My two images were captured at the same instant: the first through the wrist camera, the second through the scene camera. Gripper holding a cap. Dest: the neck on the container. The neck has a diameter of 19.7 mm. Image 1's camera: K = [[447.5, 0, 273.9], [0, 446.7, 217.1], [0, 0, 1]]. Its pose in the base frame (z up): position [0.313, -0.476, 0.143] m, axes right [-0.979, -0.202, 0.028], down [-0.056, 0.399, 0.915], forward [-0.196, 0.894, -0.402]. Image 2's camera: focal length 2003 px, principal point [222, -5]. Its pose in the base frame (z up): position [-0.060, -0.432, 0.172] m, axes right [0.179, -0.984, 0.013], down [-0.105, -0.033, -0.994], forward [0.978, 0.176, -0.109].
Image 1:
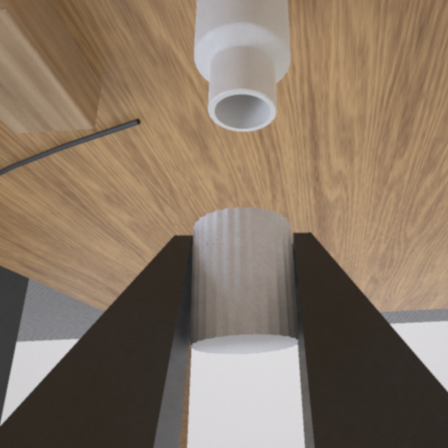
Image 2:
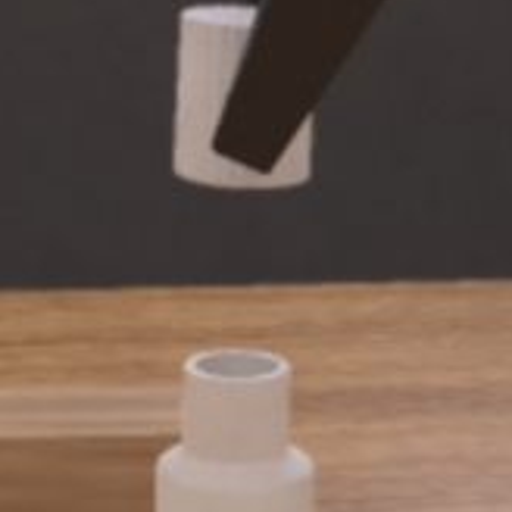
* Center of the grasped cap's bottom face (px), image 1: [242, 229]
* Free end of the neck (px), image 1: [242, 112]
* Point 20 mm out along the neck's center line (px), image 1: [242, 173]
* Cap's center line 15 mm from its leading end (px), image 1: [243, 285]
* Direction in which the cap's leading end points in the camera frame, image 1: [-0.05, -0.90, 0.43]
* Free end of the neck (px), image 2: [236, 364]
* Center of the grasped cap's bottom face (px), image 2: [241, 172]
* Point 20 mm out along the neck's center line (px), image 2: [238, 259]
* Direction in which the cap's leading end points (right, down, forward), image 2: [-0.05, 0.99, 0.13]
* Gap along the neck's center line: 36 mm
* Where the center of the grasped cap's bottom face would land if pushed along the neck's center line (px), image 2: [238, 364]
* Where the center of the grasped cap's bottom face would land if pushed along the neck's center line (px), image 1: [242, 111]

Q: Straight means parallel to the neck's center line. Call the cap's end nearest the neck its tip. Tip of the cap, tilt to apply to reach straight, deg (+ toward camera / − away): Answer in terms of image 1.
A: 2°

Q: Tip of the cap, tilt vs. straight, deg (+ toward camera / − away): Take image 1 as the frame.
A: -2°

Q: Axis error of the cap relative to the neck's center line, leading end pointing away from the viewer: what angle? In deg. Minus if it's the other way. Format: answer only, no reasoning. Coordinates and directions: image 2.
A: 1

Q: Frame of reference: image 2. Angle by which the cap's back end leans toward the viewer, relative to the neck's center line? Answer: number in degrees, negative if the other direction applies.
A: 1
